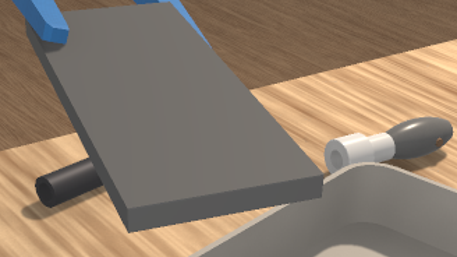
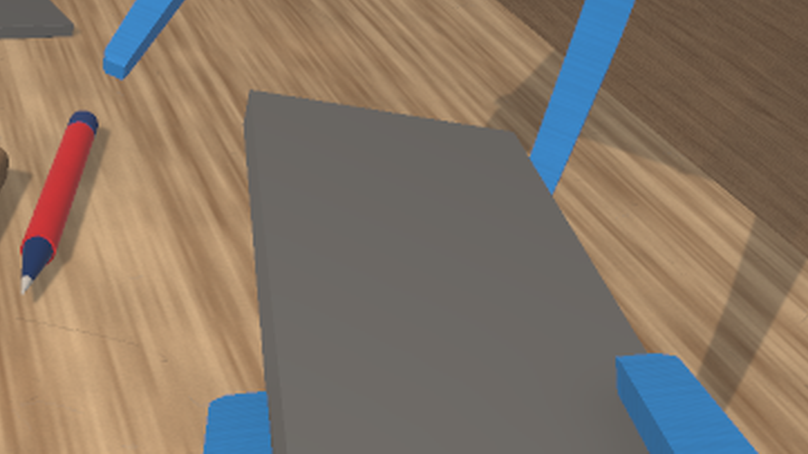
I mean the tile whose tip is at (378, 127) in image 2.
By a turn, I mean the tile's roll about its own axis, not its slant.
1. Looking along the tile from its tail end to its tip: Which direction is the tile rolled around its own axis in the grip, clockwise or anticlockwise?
clockwise

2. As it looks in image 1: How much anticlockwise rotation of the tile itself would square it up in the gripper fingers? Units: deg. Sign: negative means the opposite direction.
-15.2

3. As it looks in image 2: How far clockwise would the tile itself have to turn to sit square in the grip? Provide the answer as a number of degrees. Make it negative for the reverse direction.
-15.2
